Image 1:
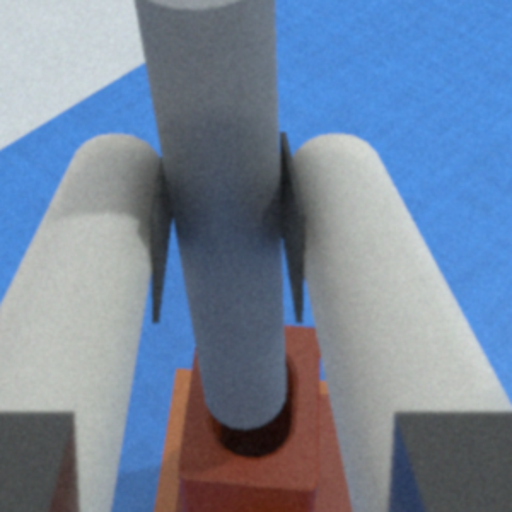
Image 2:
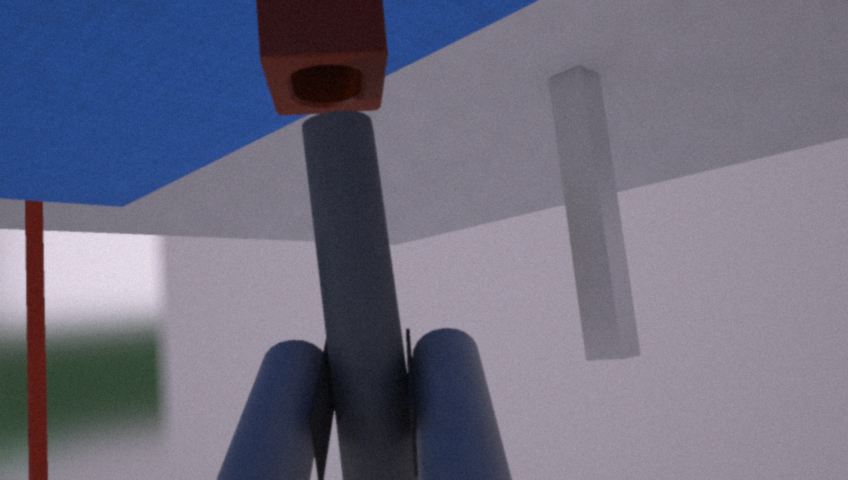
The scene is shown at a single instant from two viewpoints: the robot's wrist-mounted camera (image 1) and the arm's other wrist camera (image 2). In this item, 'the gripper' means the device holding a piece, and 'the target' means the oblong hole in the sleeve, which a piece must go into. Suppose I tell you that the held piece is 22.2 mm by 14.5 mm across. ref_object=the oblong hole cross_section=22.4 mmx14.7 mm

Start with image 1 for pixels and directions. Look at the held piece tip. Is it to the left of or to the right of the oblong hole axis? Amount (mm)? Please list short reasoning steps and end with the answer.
Tip at (244, 367), oblong hole at (253, 396)
Gap along the axis ≈ 9.7 mm
Pushed straight in, it lands at (244, 394)
Its miss has a component of 9.0 px to the left
Scale that way ≈ 5.37 px/mm
Offset = 9.0 / 5.37 = 1.7 mm
So: left, 1.7 mm
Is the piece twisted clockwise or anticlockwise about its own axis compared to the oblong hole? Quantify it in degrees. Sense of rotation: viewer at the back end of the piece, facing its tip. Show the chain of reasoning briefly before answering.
Across its tip, its midline runs from (203, 369) to (284, 366)
Matched to the oblong hole, that would run from (204, 365) to (284, 370)
So it's rolled about 6° anticlockwise
So: anticlockwise, 6°
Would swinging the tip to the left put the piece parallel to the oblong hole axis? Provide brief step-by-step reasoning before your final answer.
Tip at (244, 367)
50 mm back along its center line: (226, 193)
If it were straight, that would be at (242, 180)
The difference has a component of 15.3 px to the left
At about 7.24 px/mm, that's 15.3 / 7.24 = 2.1 mm
Its back end leans asin(2.1 / 50) = 2° that way, so its tip points to the right
So: yes
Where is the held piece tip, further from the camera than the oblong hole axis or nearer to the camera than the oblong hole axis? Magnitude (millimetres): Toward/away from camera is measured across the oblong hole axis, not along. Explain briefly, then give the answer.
Image 1: tip at (244, 367), oblong hole at (253, 396)
Image 2: tip at (339, 131), oblong hole at (327, 87)
Let g be the gap along the axis, d the offset away from image 1's camera, and s the offset to the right in image 1
s ≈ -1.7 mm
In image 1 it looks 4.9 mm out along the axis: 0.47 g + 0.88 d + 0.01 s = 4.9
In image 2 it looks 9.1 mm out along the axis: 0.93 g + 0.37 d + 0.03 s = 9.1
Solving: g = 9.7 mm, d = 0.4 mm
So: further, 0.4 mm
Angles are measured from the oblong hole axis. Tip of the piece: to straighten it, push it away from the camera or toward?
Toward
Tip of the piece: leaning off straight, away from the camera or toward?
Away
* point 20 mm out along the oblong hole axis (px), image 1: (253, 338)
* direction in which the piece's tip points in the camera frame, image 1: [0.07, 0.70, 0.71]
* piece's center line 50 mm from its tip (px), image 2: (369, 368)
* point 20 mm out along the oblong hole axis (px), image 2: (335, 178)
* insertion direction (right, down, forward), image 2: [-0.10, -0.98, 0.14]
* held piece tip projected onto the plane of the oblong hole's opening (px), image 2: (335, 87)
